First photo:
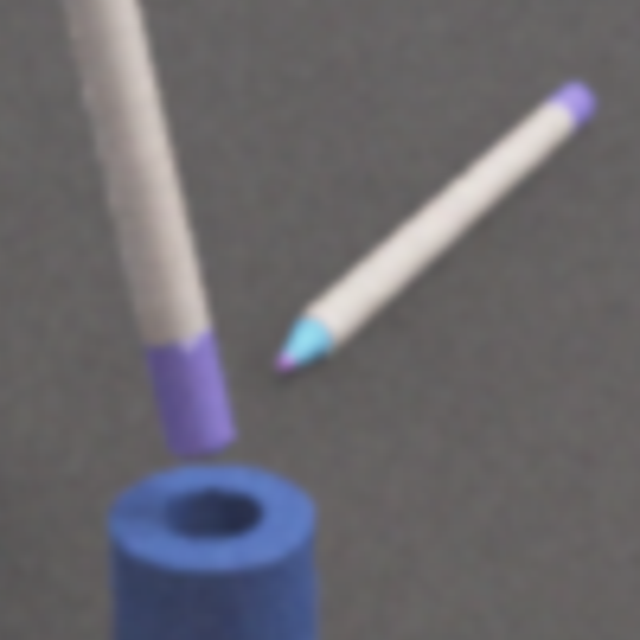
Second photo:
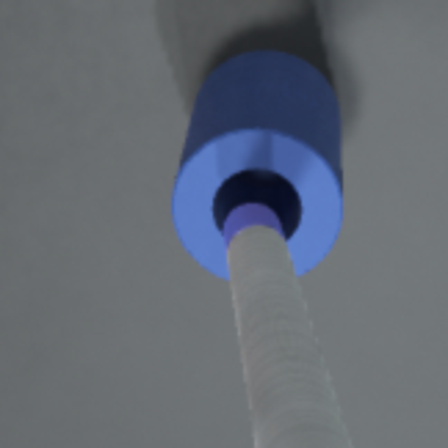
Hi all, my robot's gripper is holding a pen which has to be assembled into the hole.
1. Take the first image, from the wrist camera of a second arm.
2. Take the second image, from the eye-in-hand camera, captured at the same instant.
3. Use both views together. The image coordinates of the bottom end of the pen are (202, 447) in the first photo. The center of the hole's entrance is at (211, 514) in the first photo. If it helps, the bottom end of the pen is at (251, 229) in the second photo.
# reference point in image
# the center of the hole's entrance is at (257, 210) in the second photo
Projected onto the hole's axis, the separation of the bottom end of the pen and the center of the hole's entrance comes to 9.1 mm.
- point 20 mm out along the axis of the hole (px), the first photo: (207, 363)
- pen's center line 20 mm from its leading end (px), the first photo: (165, 291)
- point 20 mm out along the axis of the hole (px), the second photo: (250, 269)
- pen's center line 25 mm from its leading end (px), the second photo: (262, 275)
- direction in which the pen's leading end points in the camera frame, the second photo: [-0.09, -0.27, 0.96]
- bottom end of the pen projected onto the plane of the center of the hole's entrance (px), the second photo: (254, 204)
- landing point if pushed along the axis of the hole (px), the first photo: (203, 515)
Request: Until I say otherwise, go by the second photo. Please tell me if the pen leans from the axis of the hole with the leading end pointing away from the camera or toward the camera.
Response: away
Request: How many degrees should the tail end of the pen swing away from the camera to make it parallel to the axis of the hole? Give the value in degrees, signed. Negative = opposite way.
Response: 12
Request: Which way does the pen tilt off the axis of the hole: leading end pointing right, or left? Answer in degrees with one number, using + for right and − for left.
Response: -4
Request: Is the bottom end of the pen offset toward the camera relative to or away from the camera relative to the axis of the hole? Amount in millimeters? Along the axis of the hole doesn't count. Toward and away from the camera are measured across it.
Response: 0.9 mm toward
